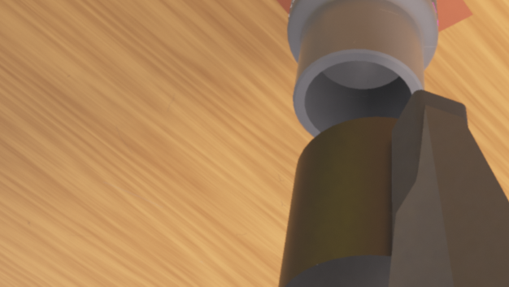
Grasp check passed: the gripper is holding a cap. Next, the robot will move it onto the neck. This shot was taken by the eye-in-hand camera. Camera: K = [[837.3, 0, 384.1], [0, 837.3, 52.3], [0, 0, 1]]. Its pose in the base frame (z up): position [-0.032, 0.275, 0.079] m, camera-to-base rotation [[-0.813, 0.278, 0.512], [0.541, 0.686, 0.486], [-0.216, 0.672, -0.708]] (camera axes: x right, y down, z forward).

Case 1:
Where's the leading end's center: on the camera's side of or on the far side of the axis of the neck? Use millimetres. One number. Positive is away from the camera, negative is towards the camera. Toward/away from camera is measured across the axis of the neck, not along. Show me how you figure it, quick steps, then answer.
Leading end at [379, 178], neck at [358, 104]
Gap along the axis ≈ 18.0 mm
Pushed straight on, it lands at [380, 108]
Its miss has a component of 3.5 px away from the camera
Scale that way ≈ 4.24 px/mm
Offset = 3.5 / 4.24 = 0.8 mm
Final answer: +0.8

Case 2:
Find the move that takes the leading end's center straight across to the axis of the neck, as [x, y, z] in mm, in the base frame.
[2.7, -3.0, 0.7]

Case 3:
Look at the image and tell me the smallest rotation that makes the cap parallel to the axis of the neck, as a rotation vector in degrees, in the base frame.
[1, -1, 0]

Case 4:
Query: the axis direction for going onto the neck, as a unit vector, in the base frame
[0.25, 0.00, -0.97]

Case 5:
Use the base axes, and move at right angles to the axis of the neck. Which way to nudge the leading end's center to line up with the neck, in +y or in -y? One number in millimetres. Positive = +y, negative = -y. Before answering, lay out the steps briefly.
Move right ≈ -4.0 mm, along [-0.79, 0.57, -0.20]
Move away from the camera ≈ -0.8 mm, along [0.56, 0.82, 0.14]
y: -4.0 × 0.57 + -0.8 × 0.82 = -2.9 mm
Final answer: -2.9

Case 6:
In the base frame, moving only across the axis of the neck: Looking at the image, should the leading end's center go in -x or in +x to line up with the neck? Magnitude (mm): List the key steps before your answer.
Move right ≈ -4.0 mm, along [-0.79, 0.57, -0.20]
Move away from the camera ≈ -0.8 mm, along [0.56, 0.82, 0.14]
x: -4.0 × -0.79 + -0.8 × 0.56 = 2.7 mm
Final answer: 2.7 mm +x

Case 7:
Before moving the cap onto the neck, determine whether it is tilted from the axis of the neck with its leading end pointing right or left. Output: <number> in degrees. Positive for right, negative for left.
+1

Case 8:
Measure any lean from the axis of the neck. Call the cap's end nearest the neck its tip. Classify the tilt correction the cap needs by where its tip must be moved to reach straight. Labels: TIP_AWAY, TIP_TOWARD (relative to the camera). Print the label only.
TIP_AWAY

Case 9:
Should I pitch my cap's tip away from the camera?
Yes.
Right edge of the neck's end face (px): [422, 107]
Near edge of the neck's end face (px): [360, 53]
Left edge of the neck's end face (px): [295, 102]
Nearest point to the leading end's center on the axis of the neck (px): [355, 173]
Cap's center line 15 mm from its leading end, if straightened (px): [377, 248]
